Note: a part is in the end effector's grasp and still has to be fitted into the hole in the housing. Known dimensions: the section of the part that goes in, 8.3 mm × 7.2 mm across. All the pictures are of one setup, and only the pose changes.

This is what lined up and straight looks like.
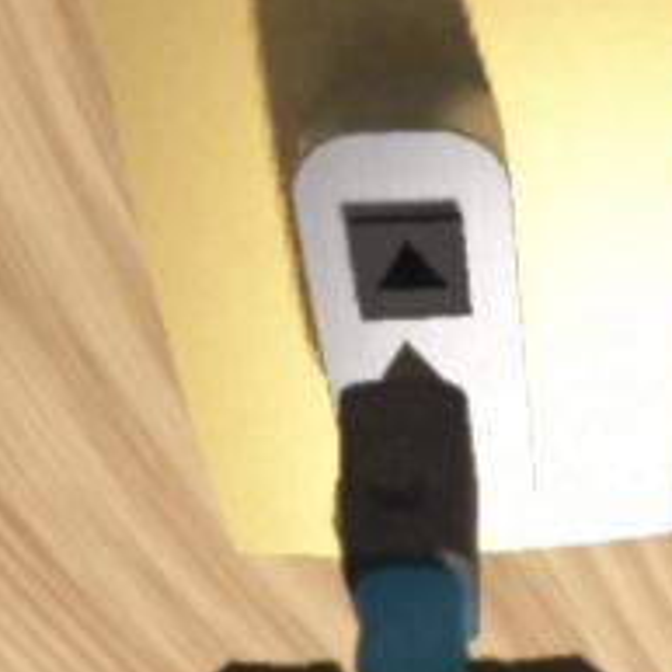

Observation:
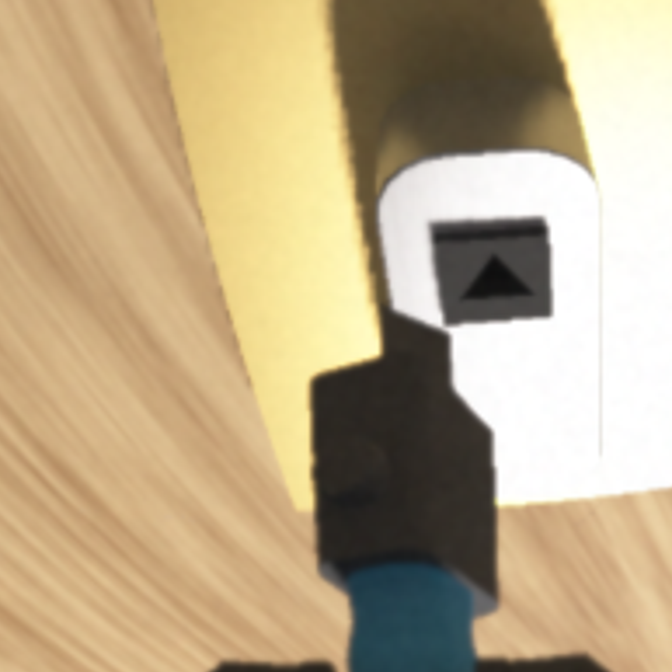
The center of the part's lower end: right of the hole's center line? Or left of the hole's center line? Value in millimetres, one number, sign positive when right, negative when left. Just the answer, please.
-10.2

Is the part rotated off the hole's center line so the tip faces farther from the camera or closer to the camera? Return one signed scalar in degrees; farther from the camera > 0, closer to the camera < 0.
0
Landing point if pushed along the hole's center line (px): (402, 230)

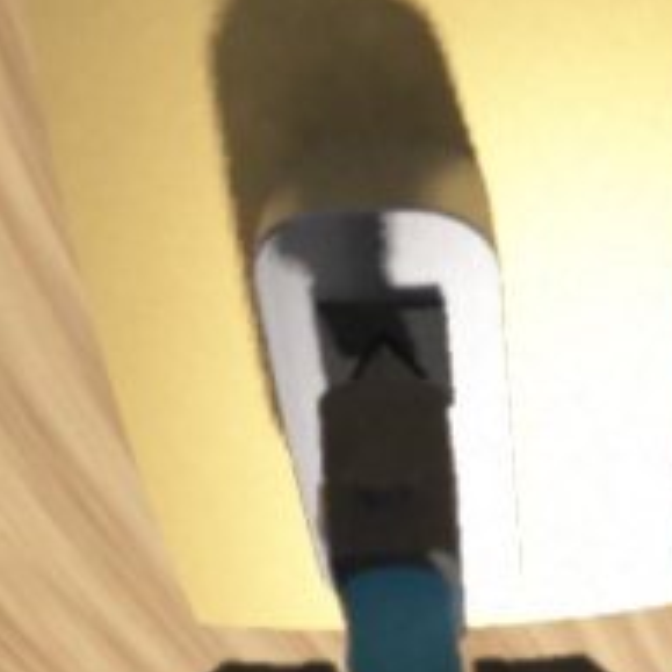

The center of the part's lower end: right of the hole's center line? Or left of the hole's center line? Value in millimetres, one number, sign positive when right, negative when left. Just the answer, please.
0.0

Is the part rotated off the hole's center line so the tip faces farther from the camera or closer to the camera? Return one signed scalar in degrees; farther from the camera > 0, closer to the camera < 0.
0
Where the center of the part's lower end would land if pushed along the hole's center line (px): (386, 361)

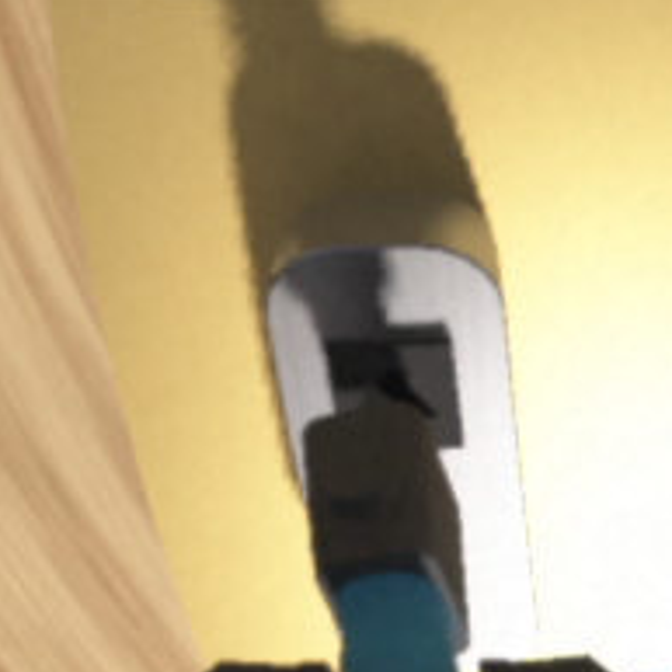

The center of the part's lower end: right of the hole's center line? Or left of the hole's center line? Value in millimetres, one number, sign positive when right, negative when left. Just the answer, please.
-1.7

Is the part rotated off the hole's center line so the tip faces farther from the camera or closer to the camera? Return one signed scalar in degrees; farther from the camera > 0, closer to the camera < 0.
1
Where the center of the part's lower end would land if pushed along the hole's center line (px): (379, 400)

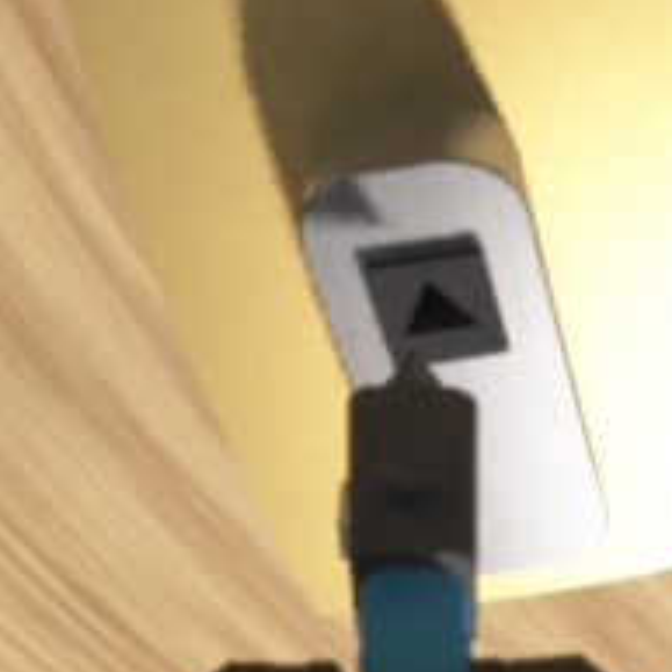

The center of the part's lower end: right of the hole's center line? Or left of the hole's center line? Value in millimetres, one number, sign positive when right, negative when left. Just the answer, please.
-2.5

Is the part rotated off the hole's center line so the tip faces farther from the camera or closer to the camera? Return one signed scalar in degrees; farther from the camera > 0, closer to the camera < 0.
0
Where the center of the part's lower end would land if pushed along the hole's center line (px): (414, 323)
